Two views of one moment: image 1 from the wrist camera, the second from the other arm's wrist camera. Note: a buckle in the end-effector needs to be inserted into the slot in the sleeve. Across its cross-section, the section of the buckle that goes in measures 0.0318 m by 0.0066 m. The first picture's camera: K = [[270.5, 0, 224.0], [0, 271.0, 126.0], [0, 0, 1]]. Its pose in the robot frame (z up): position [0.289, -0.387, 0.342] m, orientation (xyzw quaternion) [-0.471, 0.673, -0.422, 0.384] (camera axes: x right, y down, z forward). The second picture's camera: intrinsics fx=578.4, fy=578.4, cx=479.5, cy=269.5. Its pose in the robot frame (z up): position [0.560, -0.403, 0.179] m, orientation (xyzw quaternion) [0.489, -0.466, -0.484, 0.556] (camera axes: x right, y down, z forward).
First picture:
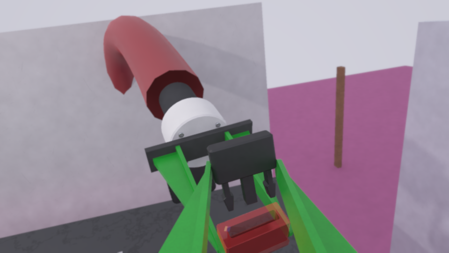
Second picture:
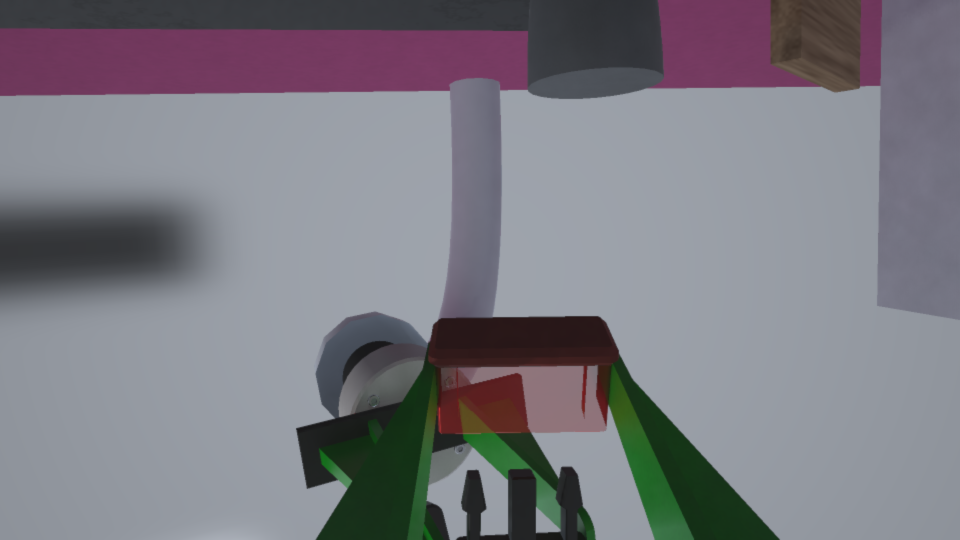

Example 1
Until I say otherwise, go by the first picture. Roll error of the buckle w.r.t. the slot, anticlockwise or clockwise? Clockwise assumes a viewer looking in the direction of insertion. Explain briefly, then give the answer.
Across its leading end, its midline runs from (227, 208) to (273, 193)
Matched to the slot, that would run from (228, 210) to (272, 192)
So it's rolled about 6° clockwise
=> clockwise

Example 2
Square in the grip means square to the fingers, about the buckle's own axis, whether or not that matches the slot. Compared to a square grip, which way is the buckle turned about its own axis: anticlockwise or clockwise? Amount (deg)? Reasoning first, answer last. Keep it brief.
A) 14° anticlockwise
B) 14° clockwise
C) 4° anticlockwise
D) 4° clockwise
Across its leading end, its midline runs from (227, 208) to (273, 193)
Square in the fingers, that would run from (226, 205) to (275, 197)
So it's rolled about 14° anticlockwise
=> A

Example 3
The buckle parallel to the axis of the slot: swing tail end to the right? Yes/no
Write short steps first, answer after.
Leading end at (250, 201)
30 mm back along its center line: (242, 154)
If it were straight, that would be at (251, 163)
The difference has a component of 10.3 px to the left
At about 1.9 px/mm, that's 10.3 / 1.9 = 5.4 mm
Its tail end leans asin(5.4 / 30) = 10° that way, so its leading end points to the right
=> yes

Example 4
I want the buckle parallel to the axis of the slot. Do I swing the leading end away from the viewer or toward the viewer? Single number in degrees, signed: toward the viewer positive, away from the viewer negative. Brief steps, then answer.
If it were straight, the buckle would be seen about 38° from end-on
It's seen about 56° from end-on
Its tail end leans 56 - 38 = 18° away from the viewer, so its leading end points toward the viewer
=> -18

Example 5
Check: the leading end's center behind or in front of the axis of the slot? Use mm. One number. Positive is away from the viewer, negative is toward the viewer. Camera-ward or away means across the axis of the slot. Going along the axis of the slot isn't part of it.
+4.4

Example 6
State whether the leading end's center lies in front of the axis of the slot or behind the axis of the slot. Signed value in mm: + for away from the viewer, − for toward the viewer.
+4.4
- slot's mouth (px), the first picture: (253, 223)
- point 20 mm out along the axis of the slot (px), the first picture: (254, 202)
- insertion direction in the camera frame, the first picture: [0.04, 0.80, 0.59]
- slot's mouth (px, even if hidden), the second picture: (520, 413)
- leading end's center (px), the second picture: (521, 472)
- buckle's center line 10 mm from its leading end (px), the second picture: (521, 510)
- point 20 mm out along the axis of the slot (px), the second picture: (519, 475)
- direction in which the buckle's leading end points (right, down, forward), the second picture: [0.00, -1.00, -0.03]
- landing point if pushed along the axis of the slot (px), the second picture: (522, 425)
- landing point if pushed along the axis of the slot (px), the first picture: (250, 216)

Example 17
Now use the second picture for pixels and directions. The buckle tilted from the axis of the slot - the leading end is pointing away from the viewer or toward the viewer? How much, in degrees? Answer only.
20° away
